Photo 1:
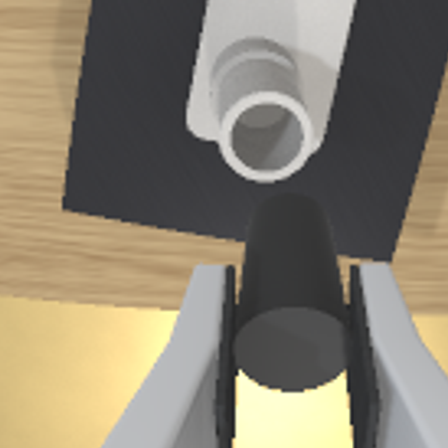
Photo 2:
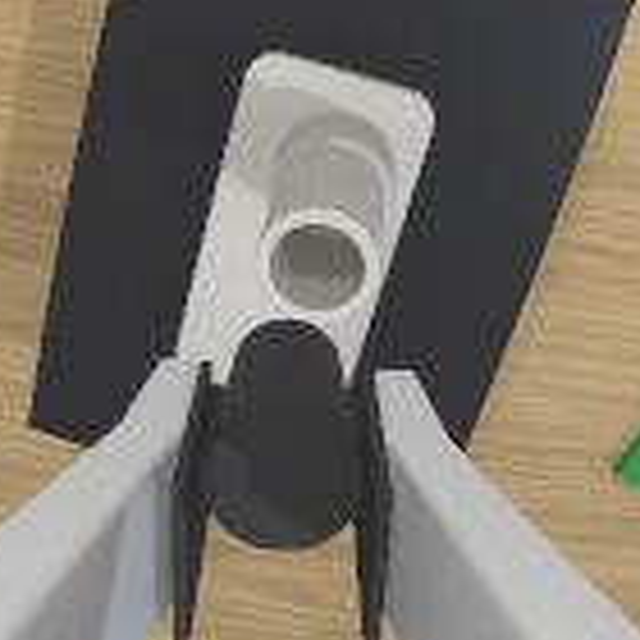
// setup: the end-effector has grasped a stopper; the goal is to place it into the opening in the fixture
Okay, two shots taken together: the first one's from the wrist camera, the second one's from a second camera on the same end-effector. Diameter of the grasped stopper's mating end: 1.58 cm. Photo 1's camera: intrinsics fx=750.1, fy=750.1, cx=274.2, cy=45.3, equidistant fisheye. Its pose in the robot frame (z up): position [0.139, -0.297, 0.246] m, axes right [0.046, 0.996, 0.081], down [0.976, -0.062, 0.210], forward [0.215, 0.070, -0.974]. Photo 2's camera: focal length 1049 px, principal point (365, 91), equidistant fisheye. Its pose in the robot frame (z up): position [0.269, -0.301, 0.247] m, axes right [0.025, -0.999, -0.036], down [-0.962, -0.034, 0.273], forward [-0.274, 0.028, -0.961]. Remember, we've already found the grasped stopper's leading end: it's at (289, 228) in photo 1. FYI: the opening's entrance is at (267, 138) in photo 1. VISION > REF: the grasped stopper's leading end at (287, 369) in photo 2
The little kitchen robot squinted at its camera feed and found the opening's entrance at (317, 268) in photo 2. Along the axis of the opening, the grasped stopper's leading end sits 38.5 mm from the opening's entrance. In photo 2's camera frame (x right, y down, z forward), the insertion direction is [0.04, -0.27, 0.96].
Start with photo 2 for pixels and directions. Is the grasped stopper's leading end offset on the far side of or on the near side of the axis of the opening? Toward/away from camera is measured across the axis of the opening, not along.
Near side

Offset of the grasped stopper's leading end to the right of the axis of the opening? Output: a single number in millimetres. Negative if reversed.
-1

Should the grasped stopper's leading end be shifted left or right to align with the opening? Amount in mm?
Right, 1 mm

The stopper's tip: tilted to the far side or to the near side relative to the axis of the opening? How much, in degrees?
Far side, 8 deg

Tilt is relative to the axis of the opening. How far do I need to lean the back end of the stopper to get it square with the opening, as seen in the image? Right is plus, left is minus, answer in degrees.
-4°

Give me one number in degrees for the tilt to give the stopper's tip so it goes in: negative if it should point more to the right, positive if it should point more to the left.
-4°
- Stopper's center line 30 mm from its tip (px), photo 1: (293, 345)
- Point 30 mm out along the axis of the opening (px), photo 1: (278, 191)
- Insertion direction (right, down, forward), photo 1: [-0.08, -0.21, 0.97]
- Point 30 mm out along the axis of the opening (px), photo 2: (300, 359)
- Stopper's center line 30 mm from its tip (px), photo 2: (282, 480)
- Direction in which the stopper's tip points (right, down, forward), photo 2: [-0.05, -0.14, 0.99]
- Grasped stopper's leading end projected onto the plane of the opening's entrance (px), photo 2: (311, 249)
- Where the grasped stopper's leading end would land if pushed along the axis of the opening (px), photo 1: (271, 152)

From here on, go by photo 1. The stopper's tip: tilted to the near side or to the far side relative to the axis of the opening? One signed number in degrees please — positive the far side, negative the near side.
-7
